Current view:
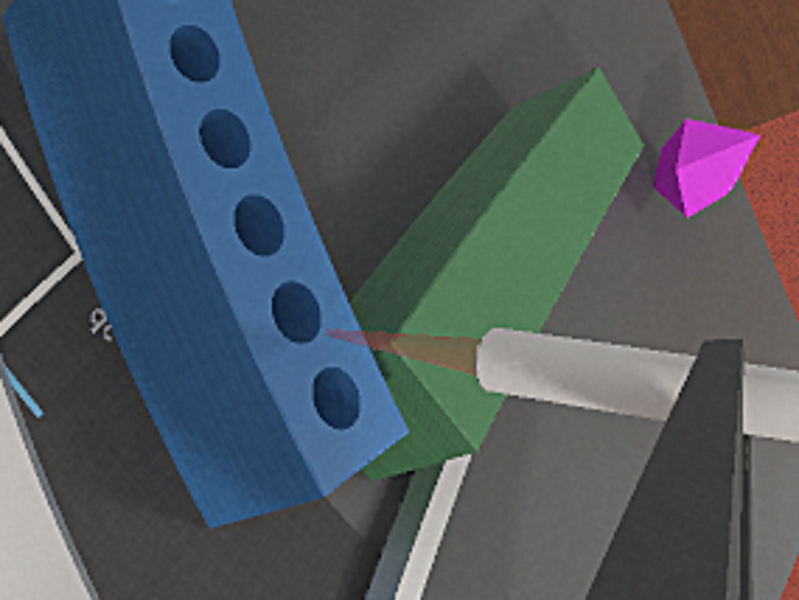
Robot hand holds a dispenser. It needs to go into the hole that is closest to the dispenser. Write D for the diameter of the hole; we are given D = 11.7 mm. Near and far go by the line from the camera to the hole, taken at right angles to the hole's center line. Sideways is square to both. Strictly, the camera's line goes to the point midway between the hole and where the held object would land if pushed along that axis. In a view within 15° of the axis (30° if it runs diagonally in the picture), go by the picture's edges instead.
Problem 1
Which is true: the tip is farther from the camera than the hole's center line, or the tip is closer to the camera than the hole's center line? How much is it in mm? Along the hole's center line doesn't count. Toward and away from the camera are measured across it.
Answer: farther, 2 mm
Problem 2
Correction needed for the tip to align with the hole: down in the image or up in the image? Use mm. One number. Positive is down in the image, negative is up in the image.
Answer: -6
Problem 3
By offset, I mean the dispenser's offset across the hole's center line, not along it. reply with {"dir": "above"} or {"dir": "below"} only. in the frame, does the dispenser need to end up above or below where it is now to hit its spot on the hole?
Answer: {"dir": "above"}
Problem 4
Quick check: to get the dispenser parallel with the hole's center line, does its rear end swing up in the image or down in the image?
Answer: up
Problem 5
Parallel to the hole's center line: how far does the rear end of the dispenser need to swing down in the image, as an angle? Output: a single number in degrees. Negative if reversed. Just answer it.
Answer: -24.5
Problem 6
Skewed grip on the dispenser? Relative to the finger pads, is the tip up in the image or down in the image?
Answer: up
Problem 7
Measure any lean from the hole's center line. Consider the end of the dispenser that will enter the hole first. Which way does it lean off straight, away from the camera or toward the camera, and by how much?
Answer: Toward the camera, 2.5°
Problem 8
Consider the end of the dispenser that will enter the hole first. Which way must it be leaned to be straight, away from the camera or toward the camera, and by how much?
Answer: Away from the camera, 2.5°
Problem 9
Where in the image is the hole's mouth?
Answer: [297, 312]
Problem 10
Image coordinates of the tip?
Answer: [328, 332]
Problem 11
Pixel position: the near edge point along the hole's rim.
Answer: [274, 322]
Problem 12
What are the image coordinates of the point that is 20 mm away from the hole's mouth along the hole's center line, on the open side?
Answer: [368, 278]
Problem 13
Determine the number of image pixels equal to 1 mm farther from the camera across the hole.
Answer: 4.0
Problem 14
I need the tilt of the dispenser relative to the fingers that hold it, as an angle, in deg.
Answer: 77.1 degrees
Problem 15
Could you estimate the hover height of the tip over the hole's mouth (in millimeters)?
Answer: 4 mm
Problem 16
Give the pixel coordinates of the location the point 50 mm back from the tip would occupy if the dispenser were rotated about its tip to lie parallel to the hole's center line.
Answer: [541, 242]
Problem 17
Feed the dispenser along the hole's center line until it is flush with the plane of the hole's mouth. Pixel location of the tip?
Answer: [315, 338]
